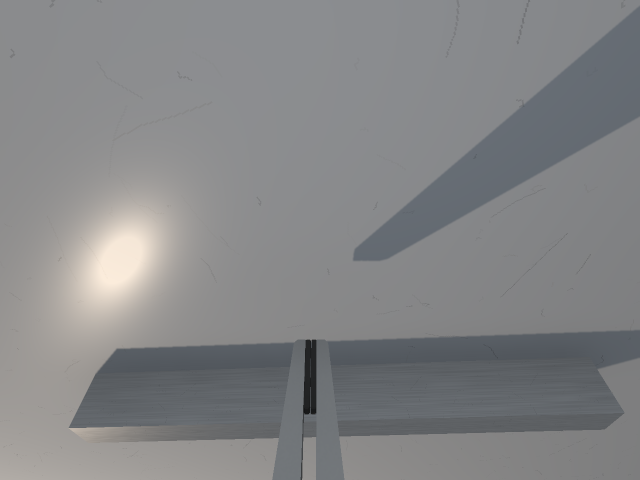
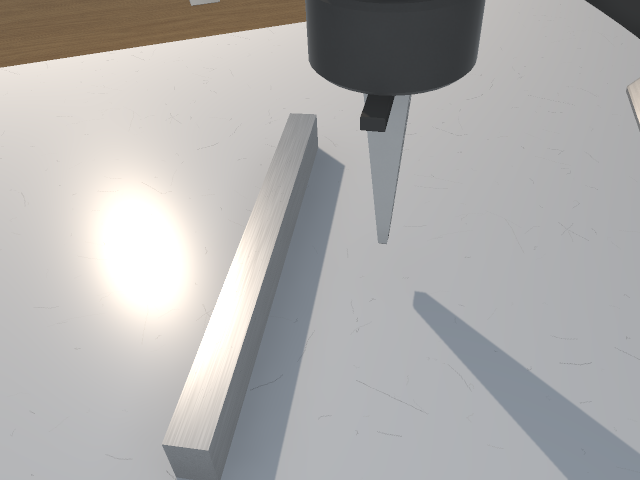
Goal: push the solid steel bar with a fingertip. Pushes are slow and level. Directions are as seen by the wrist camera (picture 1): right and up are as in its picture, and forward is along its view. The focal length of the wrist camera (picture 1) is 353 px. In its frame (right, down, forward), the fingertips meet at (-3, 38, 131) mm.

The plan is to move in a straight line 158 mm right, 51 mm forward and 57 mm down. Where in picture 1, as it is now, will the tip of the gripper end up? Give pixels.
(619, 424)

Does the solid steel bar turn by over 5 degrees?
Yes.

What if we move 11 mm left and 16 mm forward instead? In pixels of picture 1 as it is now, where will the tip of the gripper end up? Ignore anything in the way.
(286, 331)

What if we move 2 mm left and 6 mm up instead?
(304, 326)
